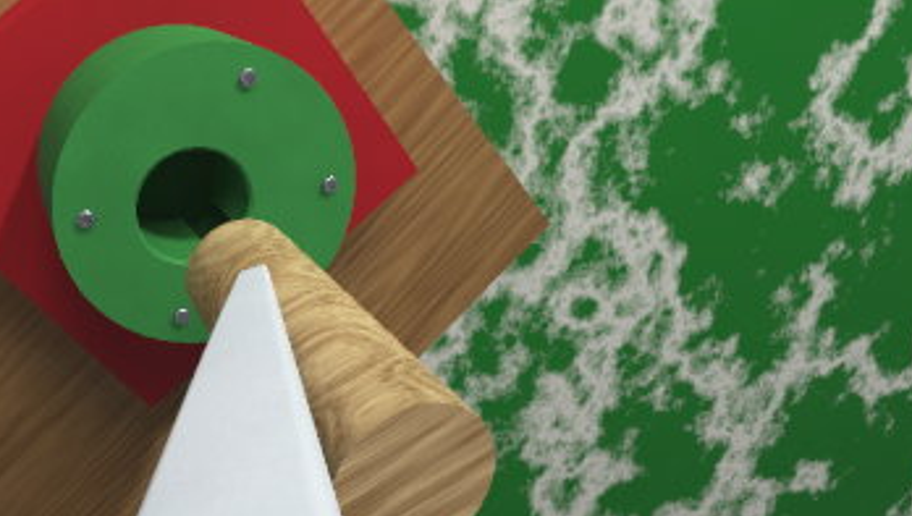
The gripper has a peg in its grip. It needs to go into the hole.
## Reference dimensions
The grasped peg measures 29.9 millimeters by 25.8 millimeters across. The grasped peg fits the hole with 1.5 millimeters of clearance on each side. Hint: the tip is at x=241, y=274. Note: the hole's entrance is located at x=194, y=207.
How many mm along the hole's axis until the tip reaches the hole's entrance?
26.5 mm

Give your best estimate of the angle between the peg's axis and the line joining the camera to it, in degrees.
30°

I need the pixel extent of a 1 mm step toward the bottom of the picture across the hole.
3.8

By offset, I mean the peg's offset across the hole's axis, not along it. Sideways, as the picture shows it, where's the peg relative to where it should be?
Too far right

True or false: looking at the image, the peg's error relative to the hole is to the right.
True

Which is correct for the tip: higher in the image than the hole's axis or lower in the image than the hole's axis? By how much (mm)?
Lower, 7.3 mm

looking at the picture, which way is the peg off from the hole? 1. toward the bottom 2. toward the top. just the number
1

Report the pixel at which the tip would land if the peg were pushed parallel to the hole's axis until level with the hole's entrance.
x=207, y=233

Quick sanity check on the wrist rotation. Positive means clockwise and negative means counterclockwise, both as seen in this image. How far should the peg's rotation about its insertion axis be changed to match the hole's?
-15°
